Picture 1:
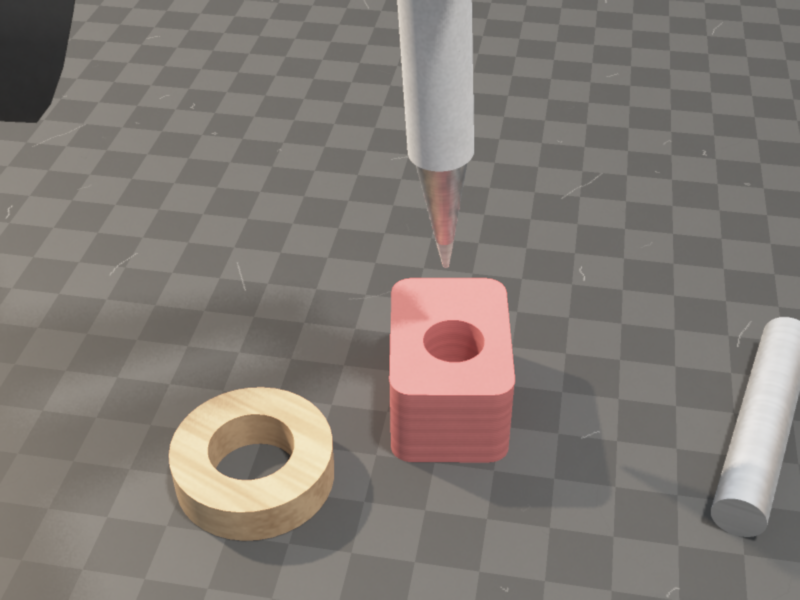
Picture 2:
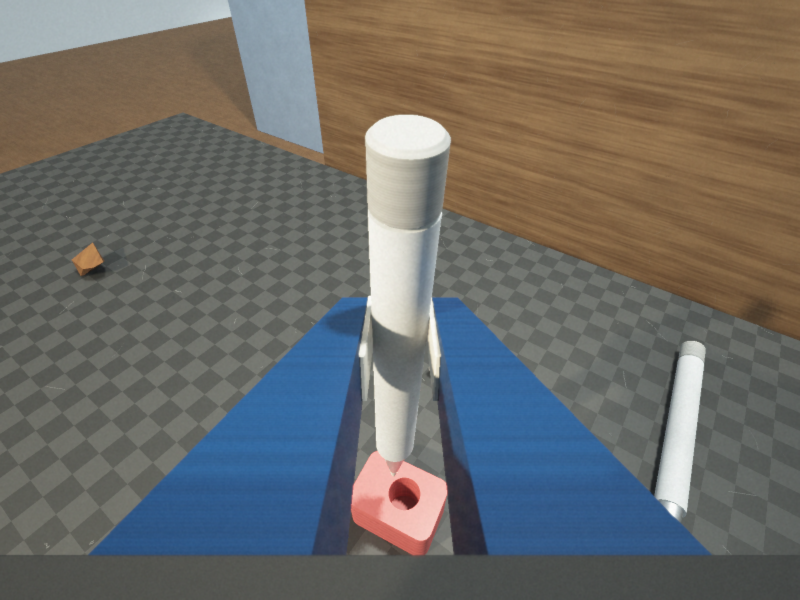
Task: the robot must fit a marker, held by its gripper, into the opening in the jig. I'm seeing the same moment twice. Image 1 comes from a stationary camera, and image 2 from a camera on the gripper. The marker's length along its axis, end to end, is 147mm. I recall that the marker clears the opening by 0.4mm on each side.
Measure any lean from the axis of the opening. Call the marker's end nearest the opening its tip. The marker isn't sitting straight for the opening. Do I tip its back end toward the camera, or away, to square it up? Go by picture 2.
Away
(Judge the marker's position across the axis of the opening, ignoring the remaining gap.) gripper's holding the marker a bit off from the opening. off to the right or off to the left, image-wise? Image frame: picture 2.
to the left
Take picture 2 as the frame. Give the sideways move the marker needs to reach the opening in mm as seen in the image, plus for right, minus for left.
+4.7 mm
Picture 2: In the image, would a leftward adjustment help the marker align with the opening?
No
